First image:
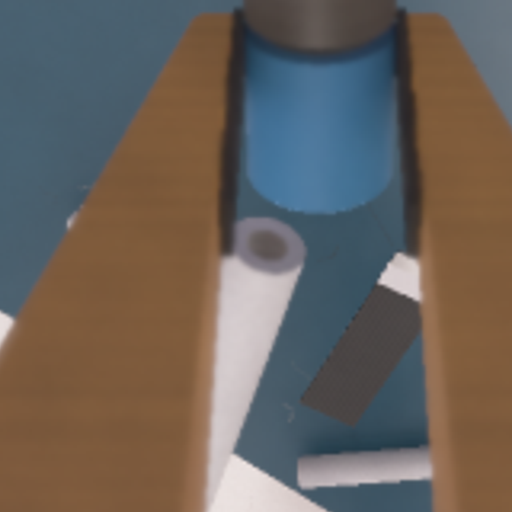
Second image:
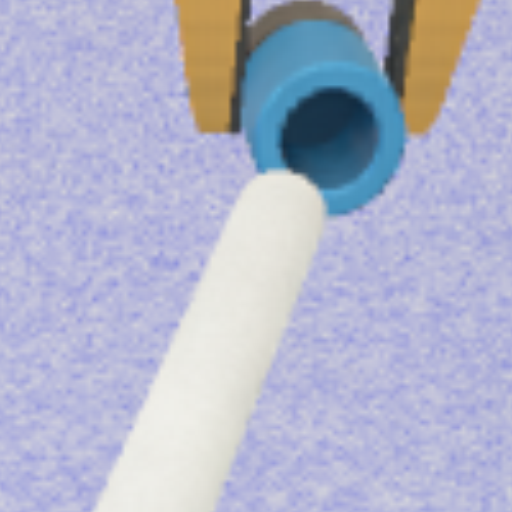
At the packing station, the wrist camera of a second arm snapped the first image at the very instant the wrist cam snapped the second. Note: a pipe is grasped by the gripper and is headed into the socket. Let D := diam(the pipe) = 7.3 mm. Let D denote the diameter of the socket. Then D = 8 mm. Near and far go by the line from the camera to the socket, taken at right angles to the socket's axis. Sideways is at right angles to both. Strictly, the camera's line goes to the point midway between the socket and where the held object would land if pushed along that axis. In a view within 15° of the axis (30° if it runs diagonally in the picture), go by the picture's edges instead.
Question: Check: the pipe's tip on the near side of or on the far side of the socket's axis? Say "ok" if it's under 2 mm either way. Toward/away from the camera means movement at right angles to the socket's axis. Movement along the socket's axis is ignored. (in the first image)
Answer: far side

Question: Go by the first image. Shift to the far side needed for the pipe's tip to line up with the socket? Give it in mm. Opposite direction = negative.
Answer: -3.2

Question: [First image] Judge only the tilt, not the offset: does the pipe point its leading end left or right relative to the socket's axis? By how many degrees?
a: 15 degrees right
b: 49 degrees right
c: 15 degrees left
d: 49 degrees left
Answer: a

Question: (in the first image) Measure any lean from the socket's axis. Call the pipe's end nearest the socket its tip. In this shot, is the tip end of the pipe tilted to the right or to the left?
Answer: It's tilted to the right.

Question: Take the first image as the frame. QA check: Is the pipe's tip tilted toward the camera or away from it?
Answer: The tip is tilted 8° toward the camera.

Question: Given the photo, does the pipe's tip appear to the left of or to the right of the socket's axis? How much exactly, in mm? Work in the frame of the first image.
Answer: left, 4.8 mm
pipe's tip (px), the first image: (267, 245)
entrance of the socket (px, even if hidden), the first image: (319, 173)
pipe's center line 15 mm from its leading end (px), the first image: (229, 351)
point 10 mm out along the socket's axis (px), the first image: (319, 265)
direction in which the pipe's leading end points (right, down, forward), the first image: [0.26, -0.76, -0.60]
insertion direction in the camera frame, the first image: [0.00, -0.86, -0.51]
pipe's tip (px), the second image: (280, 215)
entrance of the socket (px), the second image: (329, 142)
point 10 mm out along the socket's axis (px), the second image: (345, 176)
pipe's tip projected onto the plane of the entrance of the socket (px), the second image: (267, 180)
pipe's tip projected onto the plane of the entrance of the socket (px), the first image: (265, 154)

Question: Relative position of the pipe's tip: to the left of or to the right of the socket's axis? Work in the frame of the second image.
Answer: left
